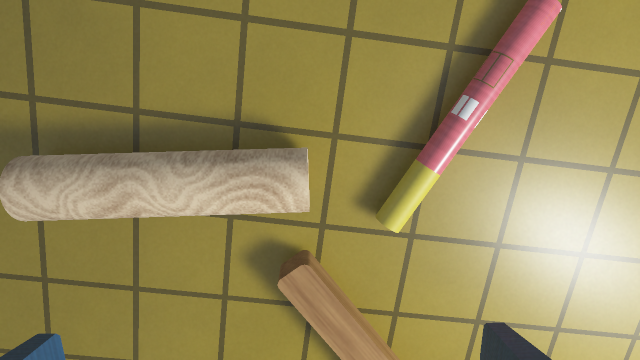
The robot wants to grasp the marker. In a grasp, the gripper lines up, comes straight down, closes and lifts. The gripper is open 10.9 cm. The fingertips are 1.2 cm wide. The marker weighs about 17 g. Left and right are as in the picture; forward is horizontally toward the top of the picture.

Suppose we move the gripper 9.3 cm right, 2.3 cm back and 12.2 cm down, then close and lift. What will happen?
A finger catches its edge, and pushes it aside.

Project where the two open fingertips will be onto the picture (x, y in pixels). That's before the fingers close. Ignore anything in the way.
(359, 237) and (539, 233)

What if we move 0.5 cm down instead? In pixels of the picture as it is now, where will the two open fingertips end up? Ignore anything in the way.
(75, 338) and (473, 329)

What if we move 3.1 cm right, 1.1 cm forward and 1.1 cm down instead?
(193, 290) and (576, 281)

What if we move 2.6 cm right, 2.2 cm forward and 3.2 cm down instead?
(194, 223) and (523, 217)
